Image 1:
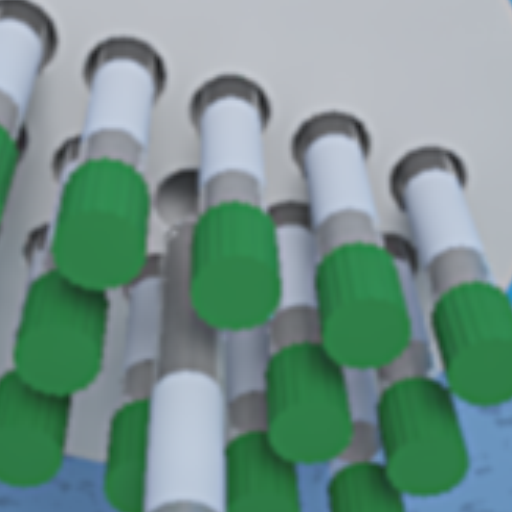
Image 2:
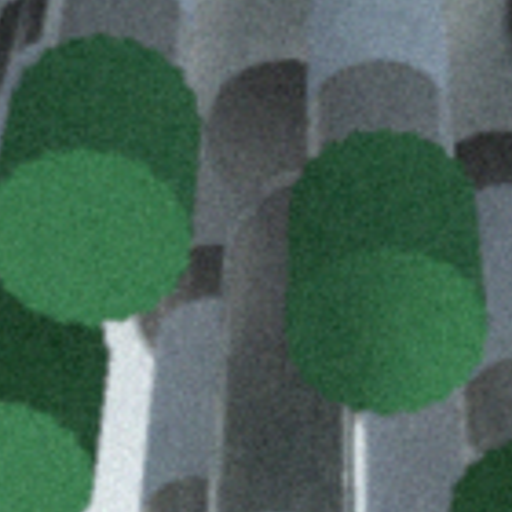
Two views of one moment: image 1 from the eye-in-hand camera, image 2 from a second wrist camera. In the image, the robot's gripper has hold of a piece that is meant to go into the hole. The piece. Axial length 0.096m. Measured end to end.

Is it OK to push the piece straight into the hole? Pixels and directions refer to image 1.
Yes. It's lined up and straight, so guide it straight in.
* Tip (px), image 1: (191, 220)
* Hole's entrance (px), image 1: (192, 203)
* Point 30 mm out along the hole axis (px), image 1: (189, 301)
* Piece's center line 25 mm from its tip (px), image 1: (189, 305)
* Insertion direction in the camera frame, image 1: [-0.01, -0.58, 0.82]
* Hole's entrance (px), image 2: (290, 135)
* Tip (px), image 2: (289, 184)
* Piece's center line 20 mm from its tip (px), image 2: (286, 328)
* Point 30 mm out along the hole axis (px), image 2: (285, 350)
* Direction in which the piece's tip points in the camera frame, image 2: [-0.01, -0.58, 0.82]
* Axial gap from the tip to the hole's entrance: 6.6 mm
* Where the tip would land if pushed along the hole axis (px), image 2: (290, 141)
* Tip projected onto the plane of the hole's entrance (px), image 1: (192, 200)
